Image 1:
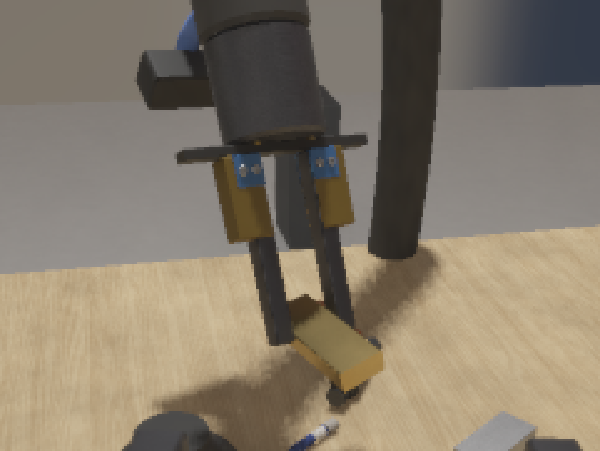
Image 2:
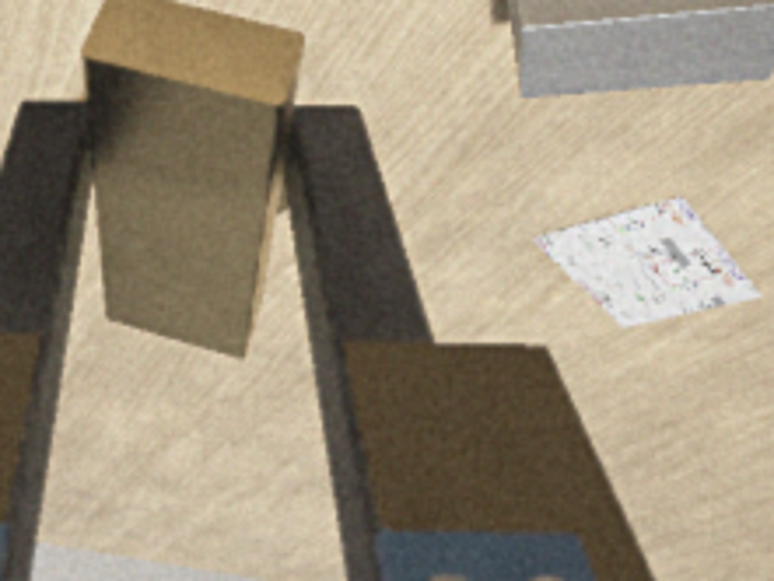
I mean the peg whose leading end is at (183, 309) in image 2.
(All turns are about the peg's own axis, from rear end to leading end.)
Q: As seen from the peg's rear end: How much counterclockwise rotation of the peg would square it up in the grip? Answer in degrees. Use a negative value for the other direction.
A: 17

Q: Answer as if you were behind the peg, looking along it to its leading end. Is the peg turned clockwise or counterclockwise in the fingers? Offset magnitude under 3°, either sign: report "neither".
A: Clockwise

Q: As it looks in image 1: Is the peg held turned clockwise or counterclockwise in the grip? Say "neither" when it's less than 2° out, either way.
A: Counterclockwise

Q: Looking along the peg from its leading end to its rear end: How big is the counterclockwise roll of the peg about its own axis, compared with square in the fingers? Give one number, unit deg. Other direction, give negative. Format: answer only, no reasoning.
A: 17
